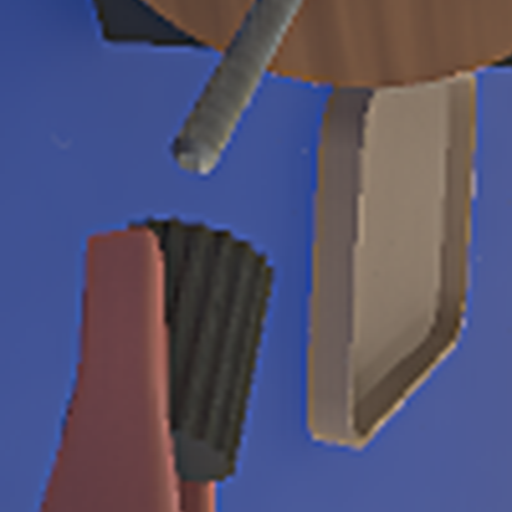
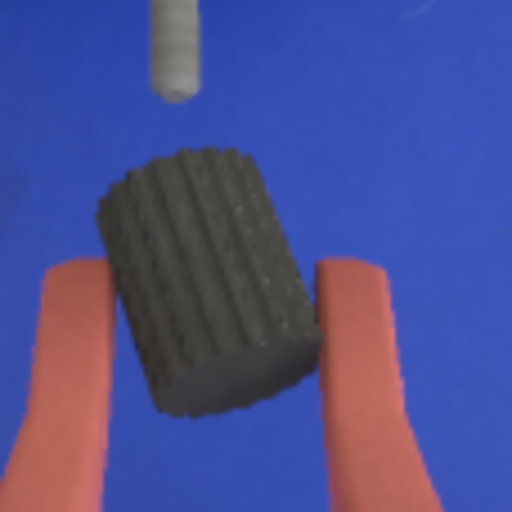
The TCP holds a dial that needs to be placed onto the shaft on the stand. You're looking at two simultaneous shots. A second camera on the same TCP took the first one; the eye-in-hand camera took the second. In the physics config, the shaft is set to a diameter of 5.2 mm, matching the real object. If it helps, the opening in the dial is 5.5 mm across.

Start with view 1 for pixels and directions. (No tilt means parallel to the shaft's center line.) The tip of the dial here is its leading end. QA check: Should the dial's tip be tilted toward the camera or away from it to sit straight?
The tip should be tilted 11.5° away from the camera.
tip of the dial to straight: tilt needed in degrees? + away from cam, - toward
+11.5°
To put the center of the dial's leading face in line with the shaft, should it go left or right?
Left
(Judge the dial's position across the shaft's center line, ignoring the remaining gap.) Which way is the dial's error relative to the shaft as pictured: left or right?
Right
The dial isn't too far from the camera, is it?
No, it isn't.
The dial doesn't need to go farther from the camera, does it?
Yes, it does.
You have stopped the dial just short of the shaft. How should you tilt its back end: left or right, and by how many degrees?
Left, 12.1°
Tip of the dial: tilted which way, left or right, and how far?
12.1° to the left
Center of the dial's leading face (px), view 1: (194, 259)
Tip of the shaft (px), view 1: (189, 162)
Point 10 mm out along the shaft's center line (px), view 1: (153, 226)
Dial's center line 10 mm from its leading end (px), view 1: (171, 353)
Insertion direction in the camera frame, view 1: [0.38, -0.59, 0.71]
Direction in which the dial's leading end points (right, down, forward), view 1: [0.24, -0.79, 0.56]
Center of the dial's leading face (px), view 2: (177, 194)
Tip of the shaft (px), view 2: (175, 96)
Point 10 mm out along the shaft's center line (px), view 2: (177, 186)
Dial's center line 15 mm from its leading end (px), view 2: (227, 336)
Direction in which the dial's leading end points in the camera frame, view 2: [-0.31, -0.75, 0.59]
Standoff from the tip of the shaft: 14 mm
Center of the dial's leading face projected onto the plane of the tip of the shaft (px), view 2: (174, 67)
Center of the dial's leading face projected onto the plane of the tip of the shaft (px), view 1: (240, 167)
